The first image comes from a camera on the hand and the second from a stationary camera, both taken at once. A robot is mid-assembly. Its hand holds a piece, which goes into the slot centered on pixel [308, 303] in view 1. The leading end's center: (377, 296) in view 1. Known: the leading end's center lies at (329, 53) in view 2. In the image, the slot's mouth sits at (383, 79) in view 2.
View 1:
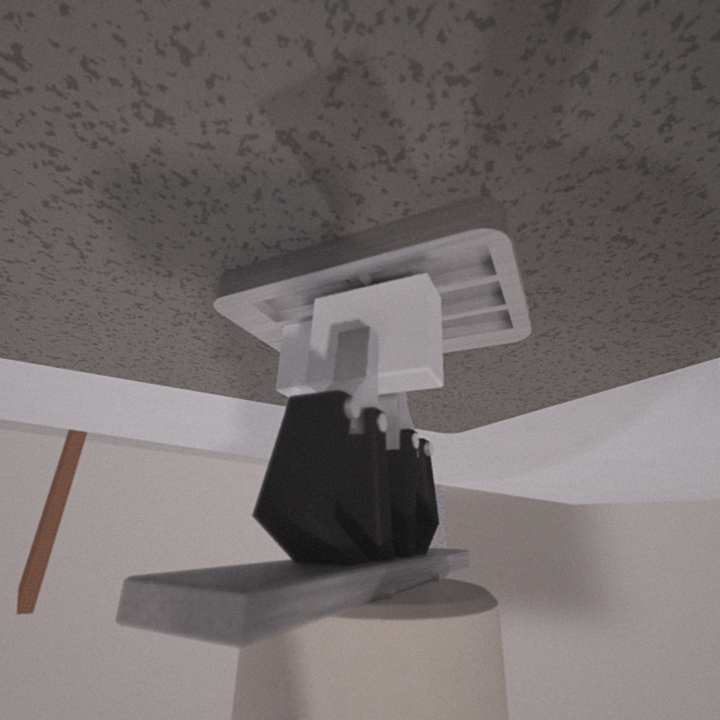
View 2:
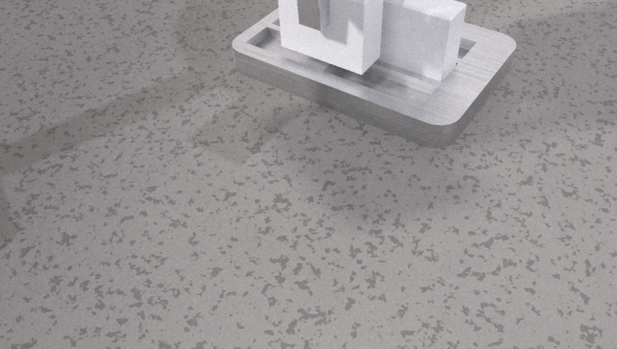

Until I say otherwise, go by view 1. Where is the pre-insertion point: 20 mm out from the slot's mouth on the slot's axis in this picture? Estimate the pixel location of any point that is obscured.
(303, 356)
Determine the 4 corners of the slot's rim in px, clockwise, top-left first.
(250, 303), (348, 279), (368, 302), (276, 322)
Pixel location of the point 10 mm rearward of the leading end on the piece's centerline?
(375, 323)
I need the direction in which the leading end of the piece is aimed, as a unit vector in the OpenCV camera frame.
[0.05, -0.91, 0.42]
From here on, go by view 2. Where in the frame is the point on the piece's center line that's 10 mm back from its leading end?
(329, 31)
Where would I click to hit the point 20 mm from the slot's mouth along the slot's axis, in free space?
(387, 33)
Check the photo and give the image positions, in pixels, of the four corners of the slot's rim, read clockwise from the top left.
(330, 73), (350, 55), (437, 86), (419, 106)
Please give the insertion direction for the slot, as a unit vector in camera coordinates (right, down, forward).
[0.01, 0.73, 0.69]
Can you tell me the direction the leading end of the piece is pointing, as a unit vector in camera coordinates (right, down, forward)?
[0.03, 0.71, 0.71]
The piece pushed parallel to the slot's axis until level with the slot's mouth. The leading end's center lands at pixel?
(329, 58)
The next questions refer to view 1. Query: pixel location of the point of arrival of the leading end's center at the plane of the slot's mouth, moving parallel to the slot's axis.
(377, 289)
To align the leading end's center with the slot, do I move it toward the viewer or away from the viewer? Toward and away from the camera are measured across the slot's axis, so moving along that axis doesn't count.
away
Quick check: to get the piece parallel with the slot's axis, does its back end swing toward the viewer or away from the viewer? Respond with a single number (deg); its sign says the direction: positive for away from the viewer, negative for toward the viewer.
1
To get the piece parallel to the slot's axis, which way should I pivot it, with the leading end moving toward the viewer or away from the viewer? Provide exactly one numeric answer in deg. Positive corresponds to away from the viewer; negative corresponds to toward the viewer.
-1
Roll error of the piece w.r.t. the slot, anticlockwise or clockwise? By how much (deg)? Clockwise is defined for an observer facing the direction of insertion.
0°
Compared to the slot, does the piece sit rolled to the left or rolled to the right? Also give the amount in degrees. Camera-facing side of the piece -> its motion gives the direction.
0°
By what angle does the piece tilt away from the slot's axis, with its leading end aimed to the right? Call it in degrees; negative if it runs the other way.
1
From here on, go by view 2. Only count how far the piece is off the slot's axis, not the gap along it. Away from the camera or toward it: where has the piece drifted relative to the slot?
Away from it
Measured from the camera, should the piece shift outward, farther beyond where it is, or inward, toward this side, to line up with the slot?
Inward
